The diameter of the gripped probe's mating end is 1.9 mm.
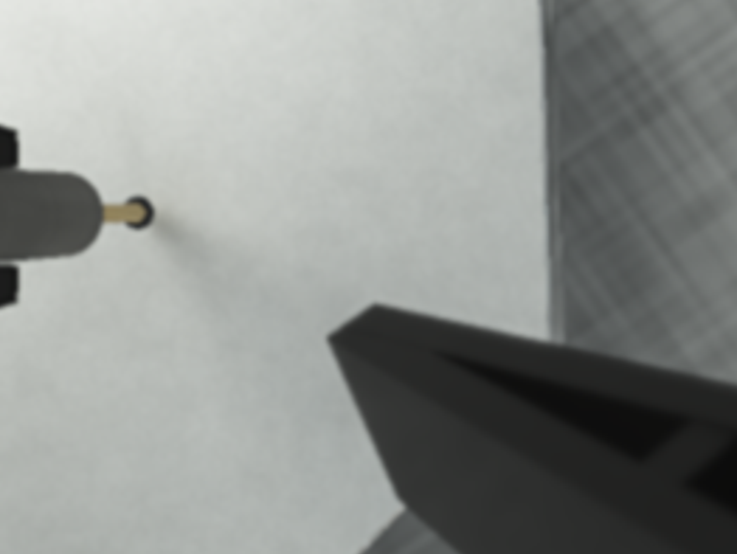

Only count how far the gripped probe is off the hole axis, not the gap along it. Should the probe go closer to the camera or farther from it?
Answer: Farther

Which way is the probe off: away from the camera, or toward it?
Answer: toward

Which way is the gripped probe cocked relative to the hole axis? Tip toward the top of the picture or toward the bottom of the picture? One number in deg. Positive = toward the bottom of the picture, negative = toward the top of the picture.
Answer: 0
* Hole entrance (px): [137, 212]
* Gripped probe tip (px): [144, 212]
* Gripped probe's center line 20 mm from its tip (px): [68, 214]
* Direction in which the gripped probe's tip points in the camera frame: [0.16, -0.01, 0.99]
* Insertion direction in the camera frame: [0.16, -0.01, 0.99]

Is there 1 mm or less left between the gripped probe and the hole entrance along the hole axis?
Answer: Yes
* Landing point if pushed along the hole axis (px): [145, 212]
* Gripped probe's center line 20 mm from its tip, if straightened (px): [68, 213]
